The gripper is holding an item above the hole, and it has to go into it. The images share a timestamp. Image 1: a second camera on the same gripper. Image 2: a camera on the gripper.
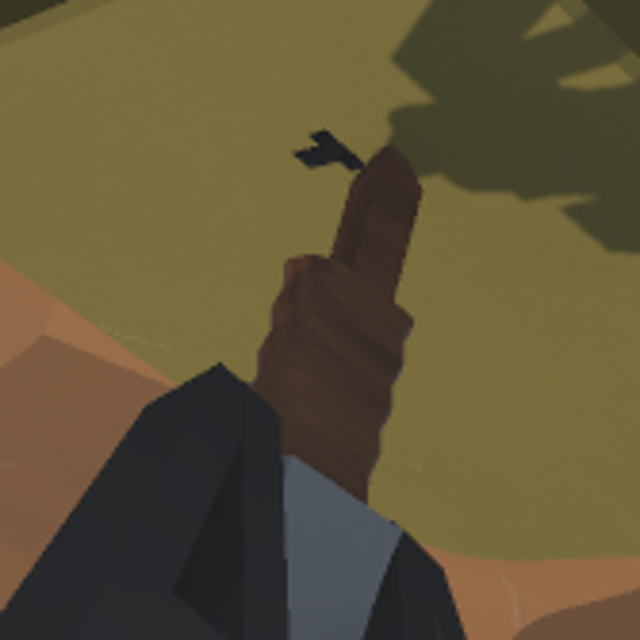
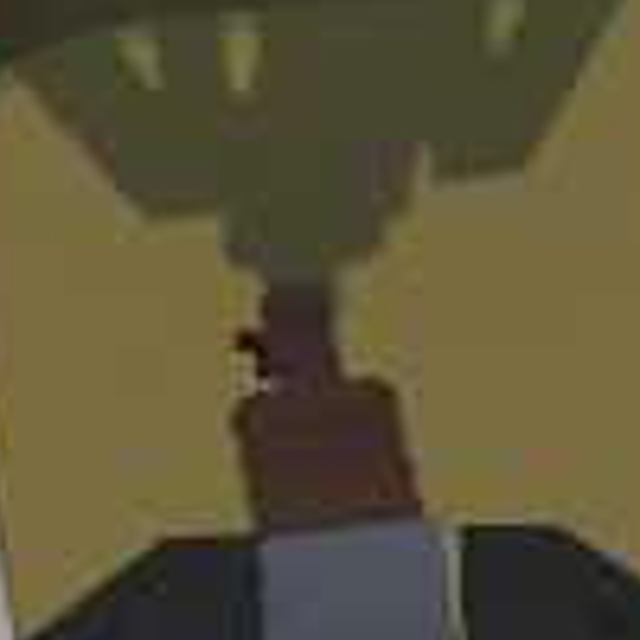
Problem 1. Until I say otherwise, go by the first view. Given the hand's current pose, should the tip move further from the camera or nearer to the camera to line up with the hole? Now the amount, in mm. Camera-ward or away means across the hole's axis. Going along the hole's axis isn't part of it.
2.7 mm further
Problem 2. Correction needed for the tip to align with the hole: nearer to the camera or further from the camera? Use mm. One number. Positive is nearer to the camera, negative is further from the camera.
-2.7
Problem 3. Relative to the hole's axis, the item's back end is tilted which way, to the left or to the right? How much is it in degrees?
2° right
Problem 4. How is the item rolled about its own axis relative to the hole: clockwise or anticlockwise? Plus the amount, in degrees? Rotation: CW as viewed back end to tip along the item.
Hard to tell from this view: probably between 9° clockwise and 20° anticlockwise. I'd look again from closer, or from another side.
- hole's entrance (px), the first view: (323, 154)
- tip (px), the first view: (388, 154)
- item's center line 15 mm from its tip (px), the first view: (326, 377)
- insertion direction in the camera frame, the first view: [0.32, -0.83, 0.46]
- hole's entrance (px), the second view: (271, 354)
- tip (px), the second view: (288, 295)
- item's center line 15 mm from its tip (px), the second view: (330, 485)
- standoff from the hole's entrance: 0.2 mm
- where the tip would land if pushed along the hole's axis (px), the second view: (288, 293)
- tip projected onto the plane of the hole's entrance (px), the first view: (389, 152)
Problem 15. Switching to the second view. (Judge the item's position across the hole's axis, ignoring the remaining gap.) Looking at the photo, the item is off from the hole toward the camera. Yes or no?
Yes
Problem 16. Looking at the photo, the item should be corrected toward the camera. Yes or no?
No
